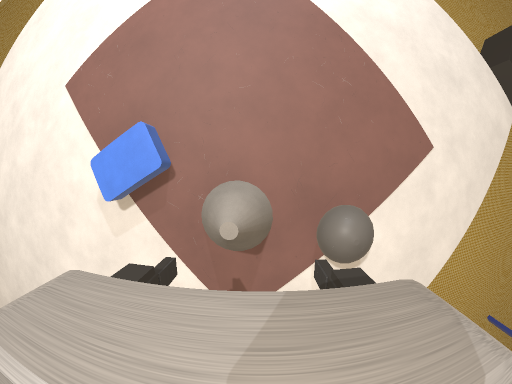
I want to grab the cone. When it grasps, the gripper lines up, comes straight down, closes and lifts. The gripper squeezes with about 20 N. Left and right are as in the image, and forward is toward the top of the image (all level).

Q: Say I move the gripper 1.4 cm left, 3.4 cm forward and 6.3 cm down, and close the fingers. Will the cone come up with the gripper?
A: No

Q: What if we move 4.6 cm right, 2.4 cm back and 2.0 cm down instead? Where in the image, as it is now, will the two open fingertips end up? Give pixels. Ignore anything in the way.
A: (247, 287) and (361, 282)

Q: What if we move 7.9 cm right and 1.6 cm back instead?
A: (296, 290) and (409, 277)

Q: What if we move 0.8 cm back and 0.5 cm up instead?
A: (175, 279) and (314, 282)

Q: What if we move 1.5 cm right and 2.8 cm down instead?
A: (207, 253) and (324, 252)

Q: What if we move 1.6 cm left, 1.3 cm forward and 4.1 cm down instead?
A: (174, 232) and (284, 233)

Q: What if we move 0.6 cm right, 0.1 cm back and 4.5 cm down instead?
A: (202, 247) and (309, 248)

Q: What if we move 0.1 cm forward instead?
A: (176, 265) and (314, 267)

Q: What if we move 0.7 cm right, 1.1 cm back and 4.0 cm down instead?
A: (202, 260) and (310, 261)
